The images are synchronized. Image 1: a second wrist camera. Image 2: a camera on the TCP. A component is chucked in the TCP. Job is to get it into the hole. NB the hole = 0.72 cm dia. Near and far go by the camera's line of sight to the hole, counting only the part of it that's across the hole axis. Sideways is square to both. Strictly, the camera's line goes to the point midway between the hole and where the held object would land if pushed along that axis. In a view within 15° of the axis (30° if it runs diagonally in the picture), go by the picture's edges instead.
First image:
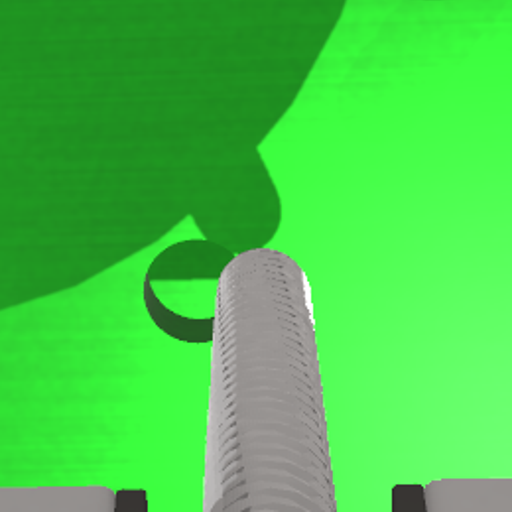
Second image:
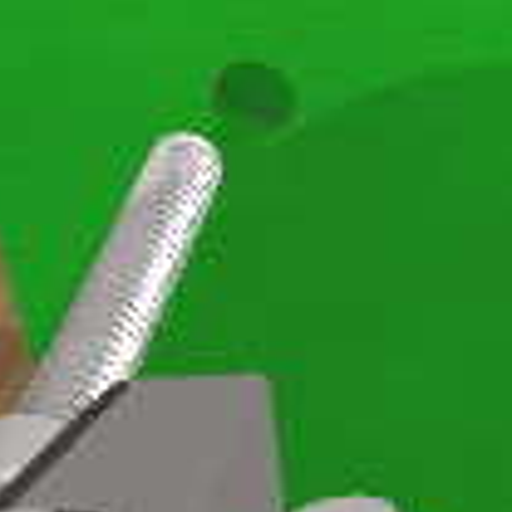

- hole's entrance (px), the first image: (196, 291)
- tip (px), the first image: (262, 291)
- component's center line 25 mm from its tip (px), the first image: (268, 464)
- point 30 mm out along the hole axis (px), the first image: (176, 493)
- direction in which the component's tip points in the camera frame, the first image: [0.03, -0.09, 1.00]
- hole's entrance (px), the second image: (253, 99)
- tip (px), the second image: (187, 163)
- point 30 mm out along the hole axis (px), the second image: (166, 296)
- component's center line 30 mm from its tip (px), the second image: (82, 382)
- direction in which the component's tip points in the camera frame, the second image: [0.06, -0.50, 0.86]
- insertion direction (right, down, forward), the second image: [0.06, -0.50, 0.86]
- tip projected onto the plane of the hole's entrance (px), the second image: (206, 124)
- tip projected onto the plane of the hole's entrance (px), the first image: (261, 259)

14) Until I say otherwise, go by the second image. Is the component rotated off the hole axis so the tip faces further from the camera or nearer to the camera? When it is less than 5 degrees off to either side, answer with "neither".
neither

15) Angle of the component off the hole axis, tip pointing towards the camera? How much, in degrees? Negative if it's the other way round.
0

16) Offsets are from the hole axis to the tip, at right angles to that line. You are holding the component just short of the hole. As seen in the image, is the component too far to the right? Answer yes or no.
No

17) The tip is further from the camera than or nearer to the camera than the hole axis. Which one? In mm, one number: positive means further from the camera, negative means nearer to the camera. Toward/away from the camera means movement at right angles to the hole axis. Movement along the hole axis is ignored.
4

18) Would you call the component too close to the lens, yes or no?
No
